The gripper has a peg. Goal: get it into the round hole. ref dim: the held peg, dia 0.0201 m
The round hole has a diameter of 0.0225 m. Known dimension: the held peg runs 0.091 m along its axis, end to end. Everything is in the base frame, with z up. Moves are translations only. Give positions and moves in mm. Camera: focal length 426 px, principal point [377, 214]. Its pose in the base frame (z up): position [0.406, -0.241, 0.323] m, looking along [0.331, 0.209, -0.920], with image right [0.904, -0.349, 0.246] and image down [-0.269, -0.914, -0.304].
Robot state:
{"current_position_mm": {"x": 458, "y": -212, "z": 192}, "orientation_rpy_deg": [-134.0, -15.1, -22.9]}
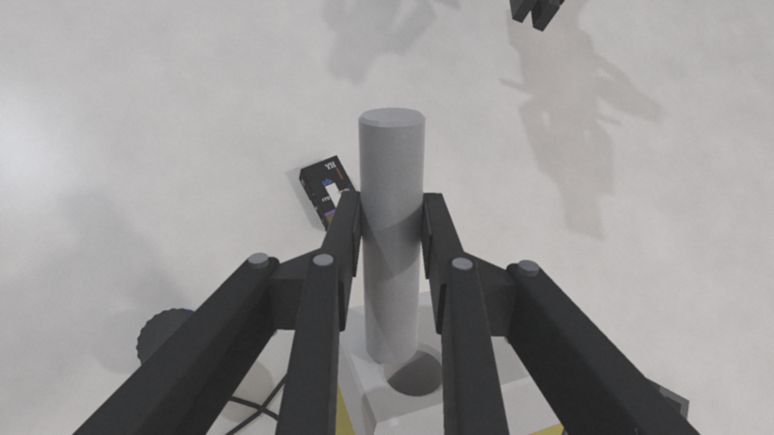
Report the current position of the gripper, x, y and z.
{"x": 458, "y": -212, "z": 192}

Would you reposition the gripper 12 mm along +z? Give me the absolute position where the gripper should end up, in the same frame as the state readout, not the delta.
{"x": 458, "y": -212, "z": 204}

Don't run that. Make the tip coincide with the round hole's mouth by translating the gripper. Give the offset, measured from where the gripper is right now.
{"x": 4, "y": -9, "z": 6}
